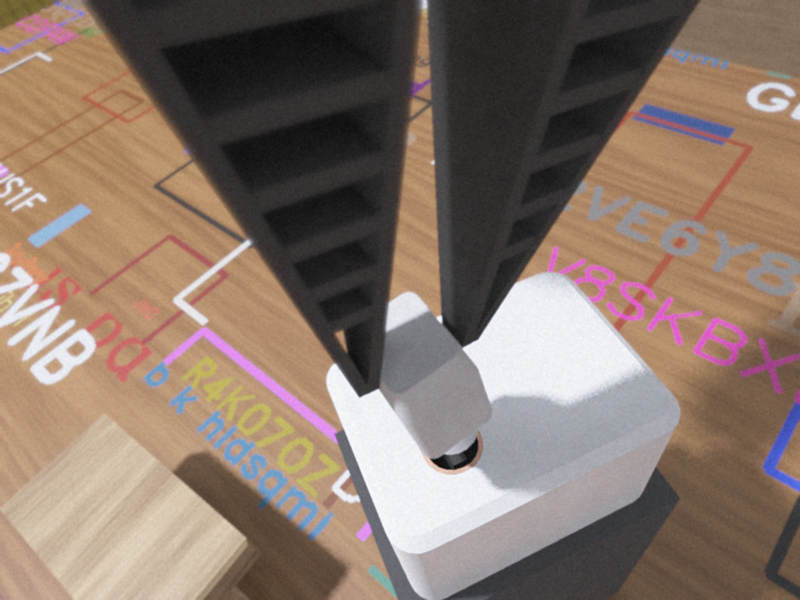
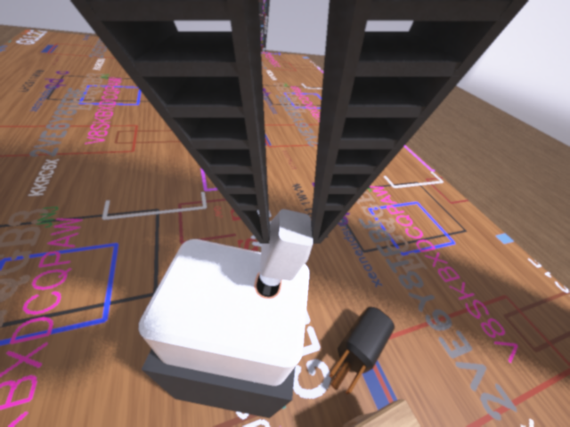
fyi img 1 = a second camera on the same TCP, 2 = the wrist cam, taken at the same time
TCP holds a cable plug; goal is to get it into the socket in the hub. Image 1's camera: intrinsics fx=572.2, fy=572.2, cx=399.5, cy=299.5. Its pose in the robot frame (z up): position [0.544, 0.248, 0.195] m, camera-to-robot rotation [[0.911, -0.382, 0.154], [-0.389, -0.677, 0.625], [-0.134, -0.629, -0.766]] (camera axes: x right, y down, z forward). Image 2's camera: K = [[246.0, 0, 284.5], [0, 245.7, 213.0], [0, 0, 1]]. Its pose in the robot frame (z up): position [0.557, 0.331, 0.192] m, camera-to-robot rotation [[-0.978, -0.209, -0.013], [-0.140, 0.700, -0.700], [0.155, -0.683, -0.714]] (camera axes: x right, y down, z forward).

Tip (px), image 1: x=447, y=423
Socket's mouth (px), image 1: x=448, y=438
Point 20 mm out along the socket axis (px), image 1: x=438, y=372
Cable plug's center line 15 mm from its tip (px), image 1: x=424, y=380
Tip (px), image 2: x=270, y=272
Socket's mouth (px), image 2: x=268, y=283
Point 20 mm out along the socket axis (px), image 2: x=275, y=251
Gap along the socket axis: 6.5 mm
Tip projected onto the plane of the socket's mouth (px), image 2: x=268, y=281
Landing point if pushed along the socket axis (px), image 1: x=450, y=442
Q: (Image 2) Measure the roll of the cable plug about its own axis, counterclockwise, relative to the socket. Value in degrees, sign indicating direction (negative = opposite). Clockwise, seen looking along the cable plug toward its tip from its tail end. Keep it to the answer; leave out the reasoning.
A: +8
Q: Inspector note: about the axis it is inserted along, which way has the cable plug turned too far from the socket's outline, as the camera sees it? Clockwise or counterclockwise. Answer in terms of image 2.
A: counterclockwise
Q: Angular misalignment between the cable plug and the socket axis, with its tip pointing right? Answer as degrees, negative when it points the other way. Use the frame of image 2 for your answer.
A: -9
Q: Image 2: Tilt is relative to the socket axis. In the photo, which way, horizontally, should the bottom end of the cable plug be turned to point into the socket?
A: Right
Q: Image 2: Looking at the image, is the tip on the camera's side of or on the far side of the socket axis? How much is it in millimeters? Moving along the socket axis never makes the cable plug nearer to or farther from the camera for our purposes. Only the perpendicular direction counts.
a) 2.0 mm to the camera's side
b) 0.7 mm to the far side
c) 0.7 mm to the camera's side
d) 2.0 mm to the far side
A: b
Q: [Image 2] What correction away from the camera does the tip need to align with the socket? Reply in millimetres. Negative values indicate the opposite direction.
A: -0.7
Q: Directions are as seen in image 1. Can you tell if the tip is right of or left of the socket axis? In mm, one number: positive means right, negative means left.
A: +0.2
